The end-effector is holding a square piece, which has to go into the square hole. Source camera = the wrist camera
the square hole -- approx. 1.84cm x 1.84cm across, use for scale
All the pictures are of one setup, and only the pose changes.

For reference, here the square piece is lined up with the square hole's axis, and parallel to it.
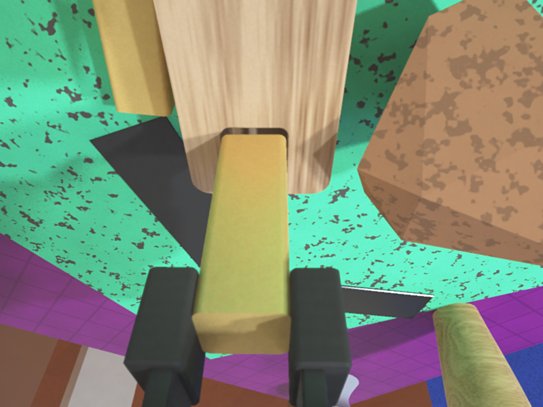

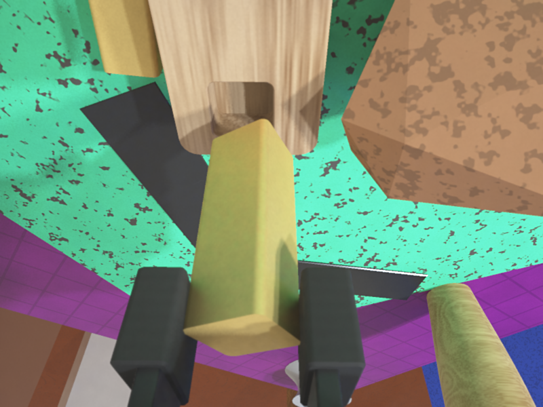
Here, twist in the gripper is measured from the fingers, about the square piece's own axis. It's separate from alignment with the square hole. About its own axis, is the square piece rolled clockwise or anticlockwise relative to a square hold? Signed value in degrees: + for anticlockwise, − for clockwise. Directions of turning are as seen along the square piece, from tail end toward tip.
28
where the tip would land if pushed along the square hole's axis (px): [255, 126]
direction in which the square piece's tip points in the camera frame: [0.01, -0.77, 0.63]

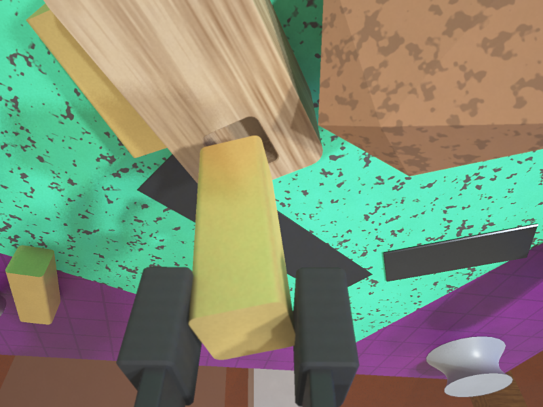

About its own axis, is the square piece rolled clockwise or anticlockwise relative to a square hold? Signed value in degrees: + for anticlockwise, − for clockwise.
12
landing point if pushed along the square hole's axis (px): [238, 145]
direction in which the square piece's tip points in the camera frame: [-0.10, -0.68, 0.72]

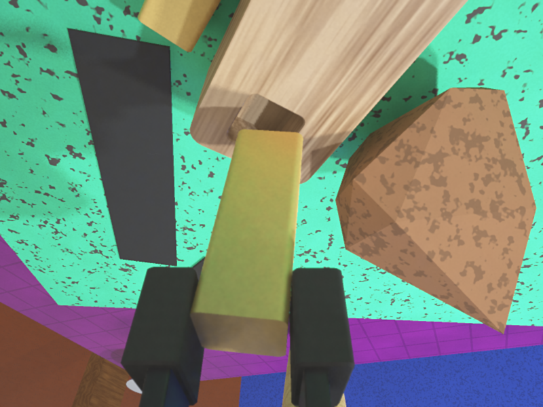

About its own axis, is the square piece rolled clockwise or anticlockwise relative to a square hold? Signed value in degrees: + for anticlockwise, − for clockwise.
0
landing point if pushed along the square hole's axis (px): [272, 131]
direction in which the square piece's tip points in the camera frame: [0.11, -0.74, 0.66]
